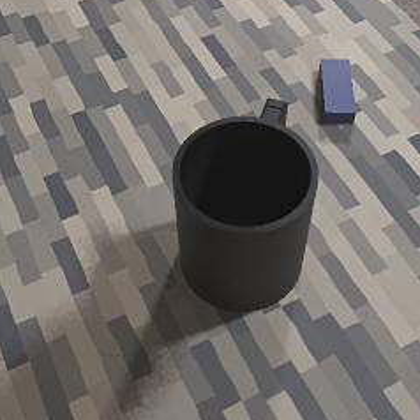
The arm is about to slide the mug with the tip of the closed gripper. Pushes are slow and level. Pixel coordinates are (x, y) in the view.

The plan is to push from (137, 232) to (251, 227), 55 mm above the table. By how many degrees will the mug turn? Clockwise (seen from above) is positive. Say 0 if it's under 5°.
-33
